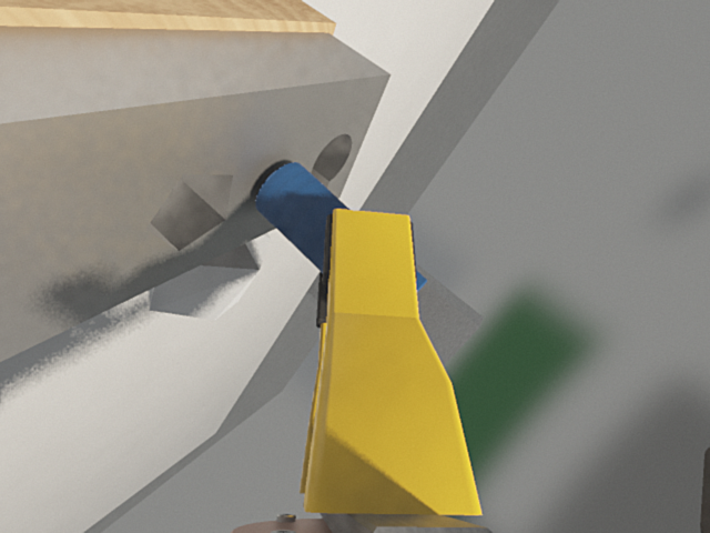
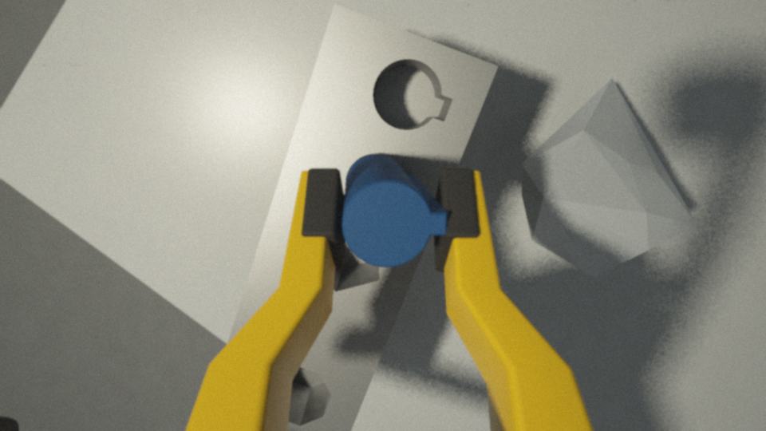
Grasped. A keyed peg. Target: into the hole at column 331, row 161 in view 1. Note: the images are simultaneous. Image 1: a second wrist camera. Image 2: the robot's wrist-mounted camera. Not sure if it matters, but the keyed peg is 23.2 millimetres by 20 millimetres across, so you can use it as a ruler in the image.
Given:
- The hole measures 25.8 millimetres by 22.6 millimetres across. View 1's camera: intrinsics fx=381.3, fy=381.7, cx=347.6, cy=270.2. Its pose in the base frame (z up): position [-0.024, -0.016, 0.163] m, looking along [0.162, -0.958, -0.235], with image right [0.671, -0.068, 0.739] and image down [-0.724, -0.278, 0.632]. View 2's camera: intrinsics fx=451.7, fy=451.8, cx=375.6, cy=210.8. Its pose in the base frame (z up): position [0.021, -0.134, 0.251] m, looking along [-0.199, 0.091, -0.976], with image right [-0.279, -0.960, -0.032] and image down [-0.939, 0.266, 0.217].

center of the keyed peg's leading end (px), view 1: x=279, y=187
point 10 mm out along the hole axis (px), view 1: x=351, y=176
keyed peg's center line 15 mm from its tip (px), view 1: x=312, y=218
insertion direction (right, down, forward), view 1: [-0.74, -0.63, 0.24]
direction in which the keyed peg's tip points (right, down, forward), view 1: [-0.71, -0.68, 0.17]
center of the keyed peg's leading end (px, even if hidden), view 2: x=375, y=183
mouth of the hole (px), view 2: x=407, y=95
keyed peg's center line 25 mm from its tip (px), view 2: x=379, y=198
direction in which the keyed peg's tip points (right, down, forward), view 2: [-0.05, -0.23, 0.97]
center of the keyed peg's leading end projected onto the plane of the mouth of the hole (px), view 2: x=375, y=181
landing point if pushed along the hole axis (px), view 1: x=273, y=182
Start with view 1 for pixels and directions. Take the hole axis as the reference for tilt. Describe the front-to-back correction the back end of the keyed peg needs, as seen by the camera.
Leaning toward the camera
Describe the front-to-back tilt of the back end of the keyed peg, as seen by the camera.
Leaning away from the camera
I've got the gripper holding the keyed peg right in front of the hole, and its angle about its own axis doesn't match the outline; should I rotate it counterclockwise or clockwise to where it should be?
Rotate it 20° clockwise.
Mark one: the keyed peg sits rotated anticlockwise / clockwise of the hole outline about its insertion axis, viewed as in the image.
anticlockwise
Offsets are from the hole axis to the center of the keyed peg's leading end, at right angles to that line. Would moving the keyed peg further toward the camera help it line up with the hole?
No
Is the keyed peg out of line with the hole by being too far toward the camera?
Yes
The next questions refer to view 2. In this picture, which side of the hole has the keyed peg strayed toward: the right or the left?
It has strayed toward the left.
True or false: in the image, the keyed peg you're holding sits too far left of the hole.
True
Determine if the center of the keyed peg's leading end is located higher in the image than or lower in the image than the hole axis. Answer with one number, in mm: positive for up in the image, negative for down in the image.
-28.7
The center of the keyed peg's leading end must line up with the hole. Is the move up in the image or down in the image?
up
